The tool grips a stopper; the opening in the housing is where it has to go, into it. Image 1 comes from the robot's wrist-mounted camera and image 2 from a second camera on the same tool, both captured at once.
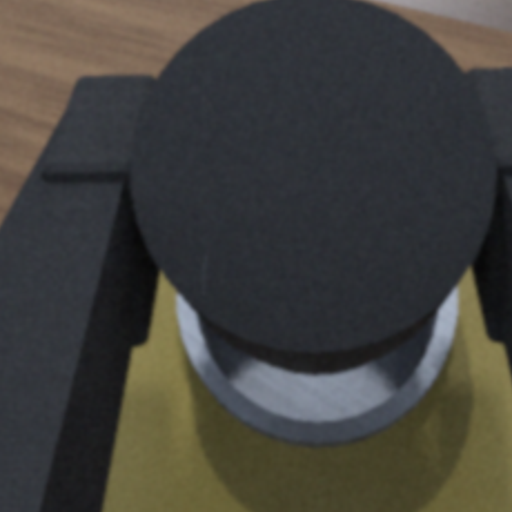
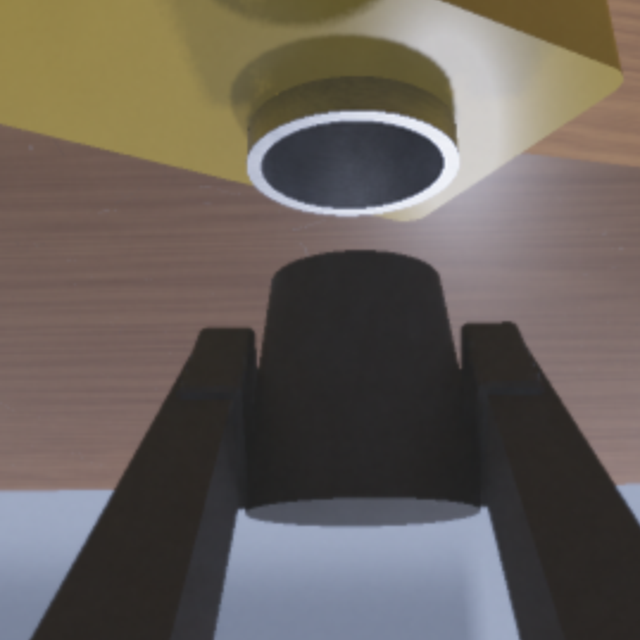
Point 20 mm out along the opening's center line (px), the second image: (356, 311)
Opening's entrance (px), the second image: (352, 169)
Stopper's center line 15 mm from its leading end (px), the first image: (313, 205)
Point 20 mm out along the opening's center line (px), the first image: (314, 241)
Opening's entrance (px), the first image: (316, 289)
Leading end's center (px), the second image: (355, 283)
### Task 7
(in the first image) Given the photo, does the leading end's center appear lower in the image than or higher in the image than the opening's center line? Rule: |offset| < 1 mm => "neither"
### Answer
neither
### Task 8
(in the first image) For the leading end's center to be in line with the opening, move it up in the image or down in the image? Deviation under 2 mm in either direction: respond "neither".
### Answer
neither
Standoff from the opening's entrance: 16.3 mm
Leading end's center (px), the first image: (315, 250)
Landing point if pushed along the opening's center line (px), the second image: (352, 169)
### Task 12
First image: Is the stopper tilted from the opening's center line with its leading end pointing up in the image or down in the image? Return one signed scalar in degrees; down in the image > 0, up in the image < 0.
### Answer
0
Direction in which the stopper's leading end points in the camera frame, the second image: [-0.01, -0.89, 0.46]
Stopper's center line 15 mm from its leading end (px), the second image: (359, 403)
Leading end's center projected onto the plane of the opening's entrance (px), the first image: (316, 288)
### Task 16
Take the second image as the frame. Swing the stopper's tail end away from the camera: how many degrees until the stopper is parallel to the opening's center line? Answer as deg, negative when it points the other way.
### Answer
0
